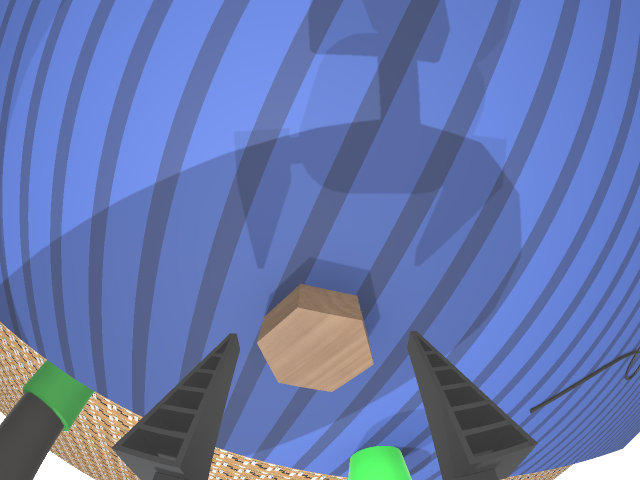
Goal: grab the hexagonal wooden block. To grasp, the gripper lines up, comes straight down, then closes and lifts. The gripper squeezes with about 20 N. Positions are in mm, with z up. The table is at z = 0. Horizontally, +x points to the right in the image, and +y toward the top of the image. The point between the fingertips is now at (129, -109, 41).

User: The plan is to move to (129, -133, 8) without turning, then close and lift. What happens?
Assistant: It's held firmly, and lifts cleanly.

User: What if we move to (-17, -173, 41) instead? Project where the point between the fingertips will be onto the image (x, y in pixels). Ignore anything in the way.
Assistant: (123, 391)

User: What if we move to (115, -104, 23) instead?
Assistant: (296, 315)

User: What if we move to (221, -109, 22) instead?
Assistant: (473, 314)

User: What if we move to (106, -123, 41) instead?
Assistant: (279, 361)

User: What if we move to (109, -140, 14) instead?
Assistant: (290, 351)

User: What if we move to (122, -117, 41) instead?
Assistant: (308, 354)

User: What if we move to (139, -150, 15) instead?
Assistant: (337, 364)

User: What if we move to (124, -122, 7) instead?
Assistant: (313, 323)
